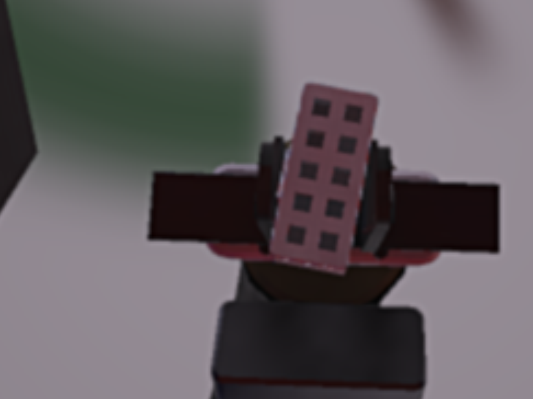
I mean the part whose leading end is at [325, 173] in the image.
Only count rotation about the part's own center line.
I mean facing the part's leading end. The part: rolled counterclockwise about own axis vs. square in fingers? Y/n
no

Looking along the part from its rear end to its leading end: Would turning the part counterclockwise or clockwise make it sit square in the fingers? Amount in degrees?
clockwise, 9°

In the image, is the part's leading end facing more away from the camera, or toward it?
toward

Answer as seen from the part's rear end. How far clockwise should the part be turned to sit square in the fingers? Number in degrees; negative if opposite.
9
